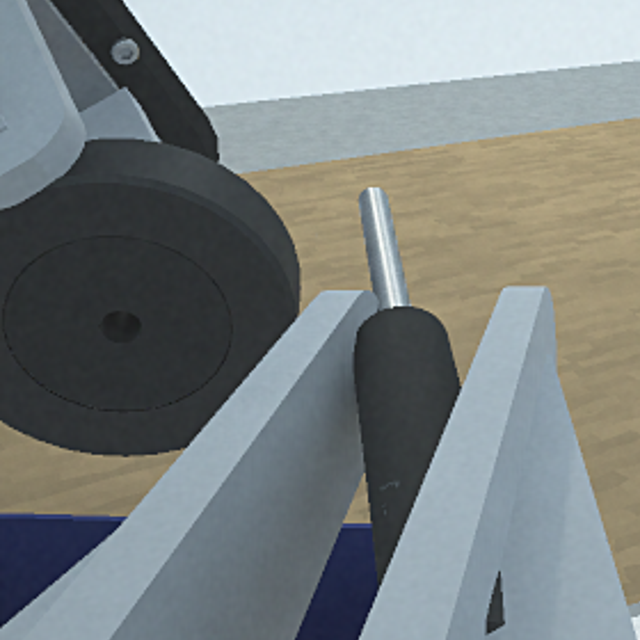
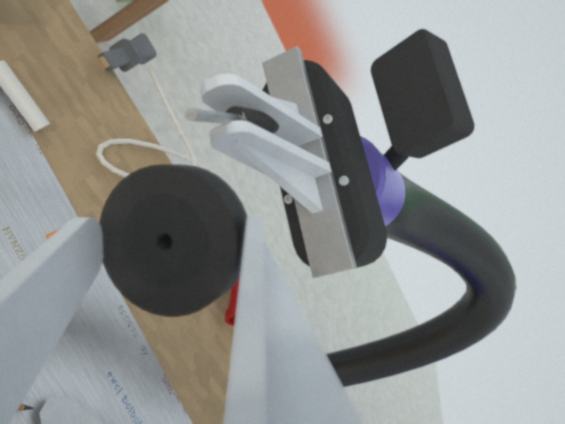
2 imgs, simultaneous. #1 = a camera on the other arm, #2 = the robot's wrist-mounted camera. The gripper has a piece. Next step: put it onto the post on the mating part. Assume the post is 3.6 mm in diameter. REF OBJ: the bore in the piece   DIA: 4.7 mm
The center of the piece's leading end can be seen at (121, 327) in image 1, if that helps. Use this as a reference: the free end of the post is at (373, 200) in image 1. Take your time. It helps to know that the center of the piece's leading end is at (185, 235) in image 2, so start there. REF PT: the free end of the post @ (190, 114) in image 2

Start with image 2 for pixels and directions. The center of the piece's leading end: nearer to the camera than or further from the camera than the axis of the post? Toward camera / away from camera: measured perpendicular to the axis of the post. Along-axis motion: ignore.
Further
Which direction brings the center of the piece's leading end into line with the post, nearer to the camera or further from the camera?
Nearer
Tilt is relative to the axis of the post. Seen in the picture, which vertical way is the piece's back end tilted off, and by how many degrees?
Up, 4°
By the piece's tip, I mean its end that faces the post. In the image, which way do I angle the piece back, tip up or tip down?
Tip up
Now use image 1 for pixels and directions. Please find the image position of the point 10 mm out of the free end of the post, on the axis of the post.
(367, 169)
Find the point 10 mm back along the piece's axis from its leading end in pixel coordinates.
(134, 287)
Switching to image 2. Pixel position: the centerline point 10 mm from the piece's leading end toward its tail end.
(167, 240)
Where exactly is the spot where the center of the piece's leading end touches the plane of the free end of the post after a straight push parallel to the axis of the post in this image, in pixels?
(187, 234)
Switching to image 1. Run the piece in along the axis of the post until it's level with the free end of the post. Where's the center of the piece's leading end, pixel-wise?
(119, 333)
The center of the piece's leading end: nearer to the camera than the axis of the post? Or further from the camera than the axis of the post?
Further
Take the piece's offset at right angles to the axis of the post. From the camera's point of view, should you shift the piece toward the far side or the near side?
The near side
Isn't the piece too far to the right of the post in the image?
No
